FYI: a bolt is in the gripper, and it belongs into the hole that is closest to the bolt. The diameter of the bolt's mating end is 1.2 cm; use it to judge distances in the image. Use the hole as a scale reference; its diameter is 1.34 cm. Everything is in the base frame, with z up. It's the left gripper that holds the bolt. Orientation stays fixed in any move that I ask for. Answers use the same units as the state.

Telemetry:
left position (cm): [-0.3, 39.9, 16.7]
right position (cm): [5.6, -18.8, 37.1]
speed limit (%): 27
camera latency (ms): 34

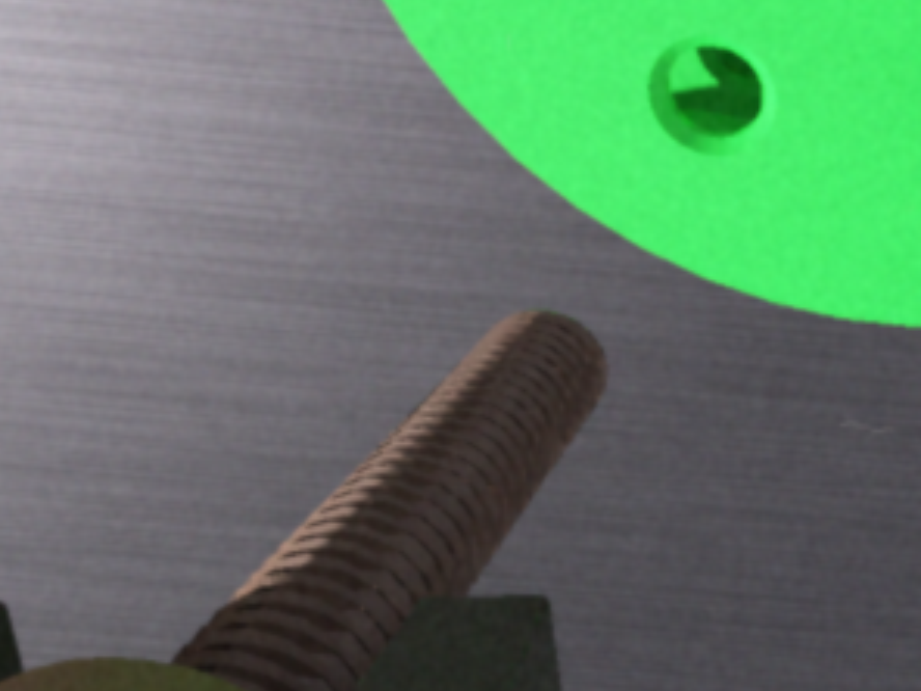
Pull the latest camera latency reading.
34 ms
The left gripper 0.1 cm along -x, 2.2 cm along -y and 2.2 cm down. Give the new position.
[-0.4, 37.7, 14.5]
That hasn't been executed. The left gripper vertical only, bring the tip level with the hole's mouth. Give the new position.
[-0.3, 39.9, 10.0]
